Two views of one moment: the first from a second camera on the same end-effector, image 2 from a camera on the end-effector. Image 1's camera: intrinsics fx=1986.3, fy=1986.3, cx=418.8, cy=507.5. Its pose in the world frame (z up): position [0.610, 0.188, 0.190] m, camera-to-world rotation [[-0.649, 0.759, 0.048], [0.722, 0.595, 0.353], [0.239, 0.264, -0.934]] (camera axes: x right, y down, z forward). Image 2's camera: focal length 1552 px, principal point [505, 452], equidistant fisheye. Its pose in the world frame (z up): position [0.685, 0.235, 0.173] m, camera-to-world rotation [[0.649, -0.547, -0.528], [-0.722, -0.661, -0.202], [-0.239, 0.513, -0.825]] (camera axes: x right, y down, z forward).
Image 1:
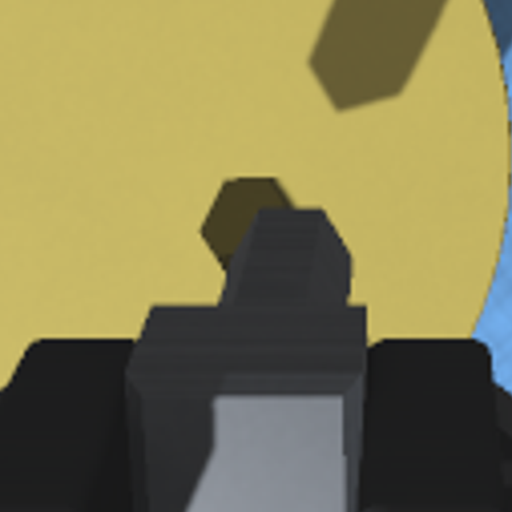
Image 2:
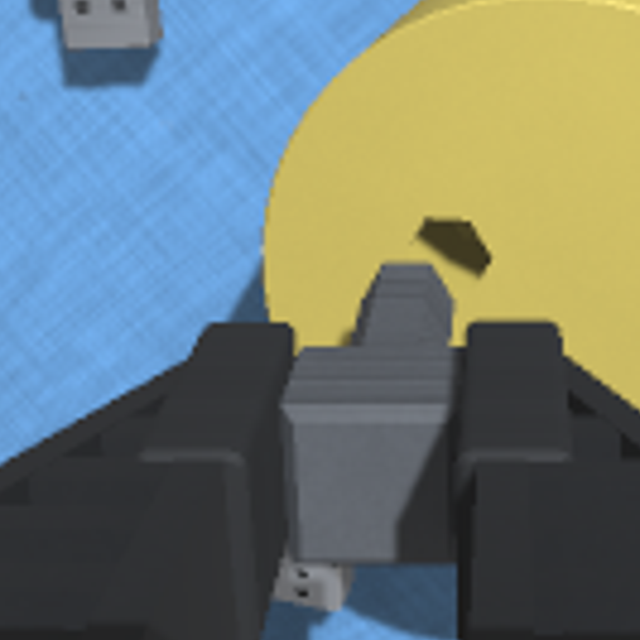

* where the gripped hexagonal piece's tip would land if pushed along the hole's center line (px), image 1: [266, 234]

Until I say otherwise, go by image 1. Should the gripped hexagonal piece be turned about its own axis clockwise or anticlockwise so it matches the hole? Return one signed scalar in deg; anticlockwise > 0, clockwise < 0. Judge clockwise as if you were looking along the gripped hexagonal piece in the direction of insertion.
0
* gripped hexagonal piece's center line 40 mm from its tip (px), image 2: [375, 475]
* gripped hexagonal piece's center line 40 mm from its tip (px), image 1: [250, 467]

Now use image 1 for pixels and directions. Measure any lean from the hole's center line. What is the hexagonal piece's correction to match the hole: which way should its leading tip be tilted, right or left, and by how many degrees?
Left, 14 degrees
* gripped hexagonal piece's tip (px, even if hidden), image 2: [408, 299]

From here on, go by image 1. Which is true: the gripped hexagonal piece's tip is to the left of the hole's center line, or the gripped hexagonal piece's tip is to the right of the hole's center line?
right
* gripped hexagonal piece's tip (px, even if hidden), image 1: [293, 256]

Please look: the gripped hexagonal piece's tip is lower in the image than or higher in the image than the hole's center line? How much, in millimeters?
0 mm
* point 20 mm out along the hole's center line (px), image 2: [389, 344]

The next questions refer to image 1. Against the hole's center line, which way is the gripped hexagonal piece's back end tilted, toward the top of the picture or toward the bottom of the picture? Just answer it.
down

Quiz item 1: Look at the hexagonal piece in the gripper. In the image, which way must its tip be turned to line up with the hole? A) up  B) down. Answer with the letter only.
B
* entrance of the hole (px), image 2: [449, 254]
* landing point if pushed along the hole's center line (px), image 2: [441, 249]
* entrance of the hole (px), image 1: [256, 228]
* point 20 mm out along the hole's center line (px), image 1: [303, 266]
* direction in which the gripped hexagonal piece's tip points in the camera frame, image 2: [0.00, -0.40, 0.91]
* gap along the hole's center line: 12 mm

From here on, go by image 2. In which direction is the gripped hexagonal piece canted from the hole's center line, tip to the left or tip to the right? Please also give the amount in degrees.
left, 14°

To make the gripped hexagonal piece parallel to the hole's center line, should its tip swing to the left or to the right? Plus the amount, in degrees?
right, 14°
